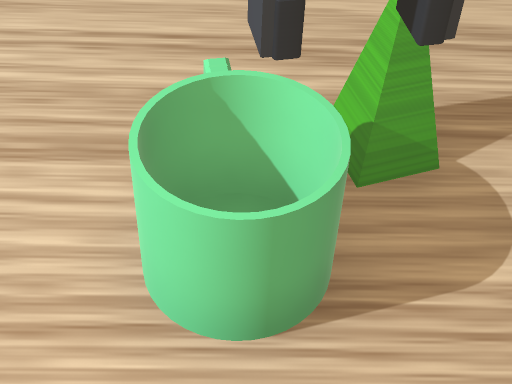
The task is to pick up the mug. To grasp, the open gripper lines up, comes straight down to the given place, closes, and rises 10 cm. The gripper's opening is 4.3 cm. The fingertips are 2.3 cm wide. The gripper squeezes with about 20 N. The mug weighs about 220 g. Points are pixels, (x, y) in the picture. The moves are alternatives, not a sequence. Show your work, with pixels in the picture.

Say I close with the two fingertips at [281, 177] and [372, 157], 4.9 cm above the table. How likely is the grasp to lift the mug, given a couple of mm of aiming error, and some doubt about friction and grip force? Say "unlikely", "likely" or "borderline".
Way in: clear.
The fingers overlap it by 2.8 cm from their tips.
Width at the pads: 0.5 cm
Once gripped, the pads press on it about 5° from head-on.
Weight: about 220 g
Center of mass: [236, 206], 4.1 cm horizontally from the middle of where it's gripped
The pads can hold that.
Answer: likely

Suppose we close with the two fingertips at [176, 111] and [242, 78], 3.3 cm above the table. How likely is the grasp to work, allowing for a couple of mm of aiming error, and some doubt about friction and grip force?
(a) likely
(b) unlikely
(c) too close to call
Way in: clear.
The fingers overlap it by 3.3 cm from their tips.
They only catch its edge, so the first finger pushes it aside.
Answer: b

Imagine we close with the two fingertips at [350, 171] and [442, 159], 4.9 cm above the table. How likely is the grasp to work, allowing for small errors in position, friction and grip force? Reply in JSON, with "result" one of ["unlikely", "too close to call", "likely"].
Way in: a finger hits the mug at [344, 143].
Answer: {"result": "unlikely"}

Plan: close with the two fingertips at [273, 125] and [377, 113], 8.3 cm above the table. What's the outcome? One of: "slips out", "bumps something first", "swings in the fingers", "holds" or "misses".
Way in: clear.
Between the pads: nothing. They close 0.5 cm short of it.
Answer: misses

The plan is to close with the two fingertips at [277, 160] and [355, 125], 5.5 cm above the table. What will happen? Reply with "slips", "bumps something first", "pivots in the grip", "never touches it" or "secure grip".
Way in: clear.
The fingers overlap it by 2.3 cm from their tips.
Width at the pads: 0.5 cm
Once gripped, the pads press on it about 10° from head-on.
Weight: about 220 g
Center of mass: [236, 206], 4.0 cm horizontally from the middle of where it's gripped
The pads can hold that.
Answer: secure grip

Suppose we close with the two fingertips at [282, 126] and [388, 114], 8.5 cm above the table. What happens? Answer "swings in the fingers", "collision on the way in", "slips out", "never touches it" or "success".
Way in: clear.
Between the pads: nothing. They close 0.8 cm short of it.
Answer: never touches it

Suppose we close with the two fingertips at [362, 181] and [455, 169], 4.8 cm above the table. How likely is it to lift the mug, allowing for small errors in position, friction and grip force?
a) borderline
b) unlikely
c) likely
Way in: a finger hits the mug at [341, 117].
Answer: b
